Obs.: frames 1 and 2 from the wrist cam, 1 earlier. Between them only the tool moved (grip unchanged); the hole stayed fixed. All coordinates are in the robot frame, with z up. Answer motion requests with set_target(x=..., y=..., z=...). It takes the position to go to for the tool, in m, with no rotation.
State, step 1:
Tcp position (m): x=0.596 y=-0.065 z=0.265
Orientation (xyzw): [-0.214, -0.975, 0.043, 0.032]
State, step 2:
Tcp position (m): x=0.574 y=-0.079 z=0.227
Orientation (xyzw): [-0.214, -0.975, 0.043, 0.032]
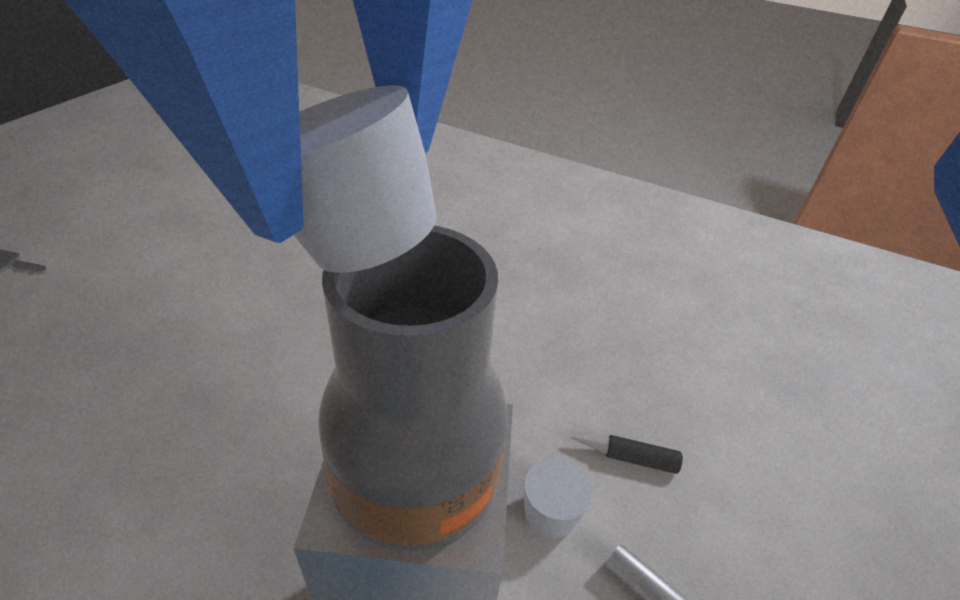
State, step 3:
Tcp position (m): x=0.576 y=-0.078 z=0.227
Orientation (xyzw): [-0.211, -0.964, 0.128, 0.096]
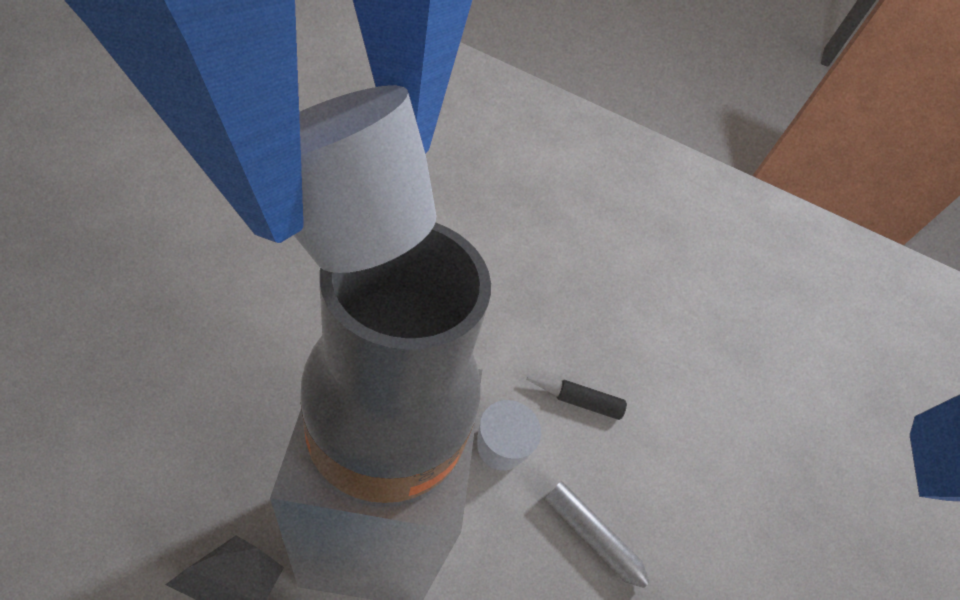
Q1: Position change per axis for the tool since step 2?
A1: x=0.002 y=0.001 z=0.000
